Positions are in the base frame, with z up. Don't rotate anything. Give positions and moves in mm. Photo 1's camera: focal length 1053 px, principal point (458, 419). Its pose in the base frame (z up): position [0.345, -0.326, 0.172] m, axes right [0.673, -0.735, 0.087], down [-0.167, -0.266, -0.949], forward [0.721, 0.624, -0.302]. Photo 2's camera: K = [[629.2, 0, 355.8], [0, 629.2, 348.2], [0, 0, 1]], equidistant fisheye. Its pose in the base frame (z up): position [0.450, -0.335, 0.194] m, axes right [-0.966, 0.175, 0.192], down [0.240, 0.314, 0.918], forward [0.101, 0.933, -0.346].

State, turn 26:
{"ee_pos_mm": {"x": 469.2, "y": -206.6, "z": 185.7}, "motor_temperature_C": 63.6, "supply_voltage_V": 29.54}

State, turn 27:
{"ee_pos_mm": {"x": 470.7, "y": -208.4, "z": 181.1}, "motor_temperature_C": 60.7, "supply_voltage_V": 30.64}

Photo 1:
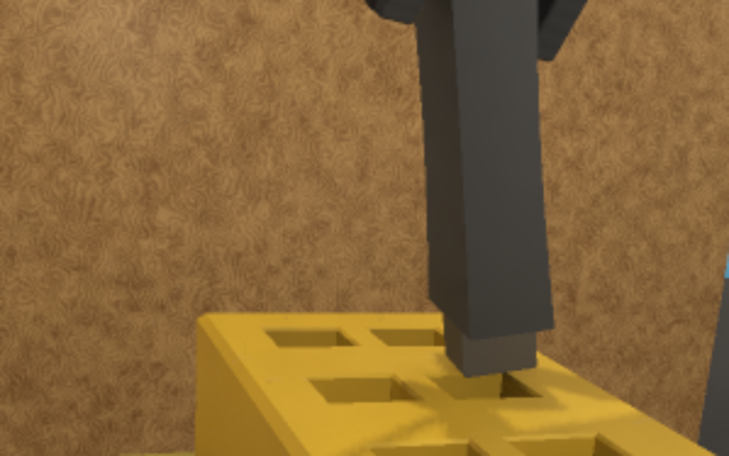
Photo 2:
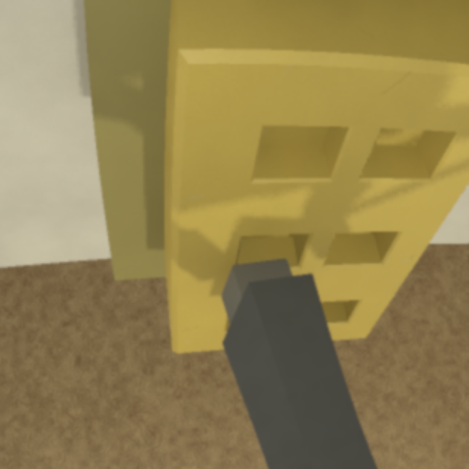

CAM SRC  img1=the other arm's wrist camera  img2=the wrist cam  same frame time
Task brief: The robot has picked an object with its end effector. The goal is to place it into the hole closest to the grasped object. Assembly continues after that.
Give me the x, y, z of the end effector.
{"x": 470.7, "y": -208.4, "z": 181.1}

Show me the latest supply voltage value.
30.64 V

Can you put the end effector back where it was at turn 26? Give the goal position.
{"x": 469.2, "y": -206.6, "z": 185.7}

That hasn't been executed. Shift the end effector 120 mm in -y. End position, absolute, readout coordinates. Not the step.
{"x": 470.7, "y": -328.4, "z": 181.1}
